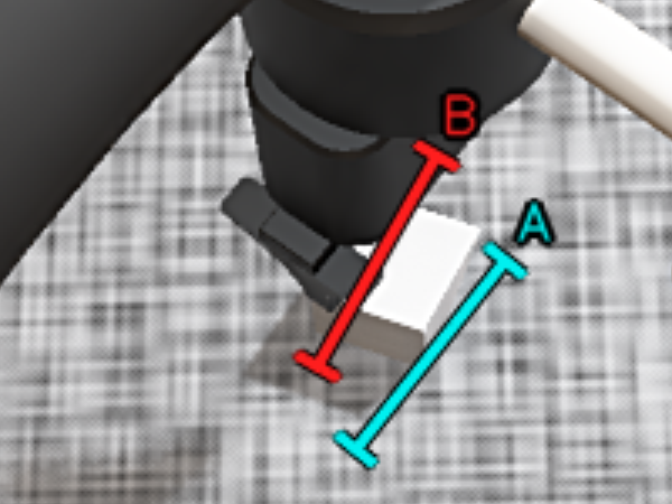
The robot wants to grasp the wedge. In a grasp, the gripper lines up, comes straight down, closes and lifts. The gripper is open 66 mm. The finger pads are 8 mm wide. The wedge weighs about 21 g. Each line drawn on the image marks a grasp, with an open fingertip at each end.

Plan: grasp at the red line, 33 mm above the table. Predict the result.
The fingers miss it, and close on air.
